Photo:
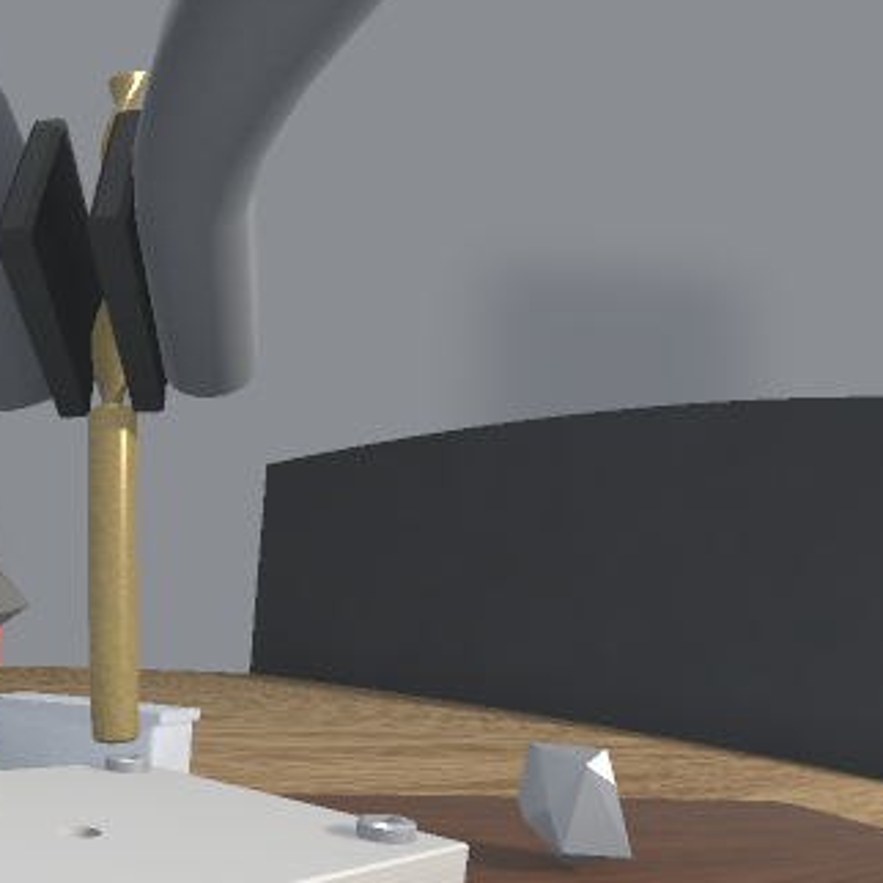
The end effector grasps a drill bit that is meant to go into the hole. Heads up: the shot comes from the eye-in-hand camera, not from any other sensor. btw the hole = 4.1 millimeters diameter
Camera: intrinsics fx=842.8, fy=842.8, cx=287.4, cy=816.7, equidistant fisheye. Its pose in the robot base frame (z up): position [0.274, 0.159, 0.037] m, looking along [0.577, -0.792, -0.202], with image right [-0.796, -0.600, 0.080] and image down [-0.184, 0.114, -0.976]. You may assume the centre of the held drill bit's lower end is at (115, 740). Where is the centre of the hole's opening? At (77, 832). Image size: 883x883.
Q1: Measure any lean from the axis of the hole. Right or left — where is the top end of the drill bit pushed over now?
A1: It is pushed over to the left.
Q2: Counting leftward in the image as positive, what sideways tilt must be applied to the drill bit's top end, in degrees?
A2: -4.9°
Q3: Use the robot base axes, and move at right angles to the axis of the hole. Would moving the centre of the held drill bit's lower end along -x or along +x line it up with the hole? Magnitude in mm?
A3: 2.5 mm +x
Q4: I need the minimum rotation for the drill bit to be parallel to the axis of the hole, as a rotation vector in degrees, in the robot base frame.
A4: [4, -2, 0]
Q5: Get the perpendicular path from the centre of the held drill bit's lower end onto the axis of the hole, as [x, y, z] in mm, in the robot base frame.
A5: [2.5, 1.7, 0.0]
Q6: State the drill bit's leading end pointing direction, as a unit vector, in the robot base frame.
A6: [-0.04, -0.08, -1.00]
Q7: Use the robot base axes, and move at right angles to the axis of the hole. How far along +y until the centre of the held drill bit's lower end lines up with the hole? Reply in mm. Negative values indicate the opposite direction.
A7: 1.7
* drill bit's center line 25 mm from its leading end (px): (112, 426)
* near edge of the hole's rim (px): (76, 838)
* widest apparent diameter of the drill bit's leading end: 48 px
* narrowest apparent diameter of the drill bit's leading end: 7 px
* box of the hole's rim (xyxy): [52, 826, 101, 838]
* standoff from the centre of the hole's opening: 7.7 mm
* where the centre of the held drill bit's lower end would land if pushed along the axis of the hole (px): (111, 835)
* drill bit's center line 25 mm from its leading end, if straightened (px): (139, 429)
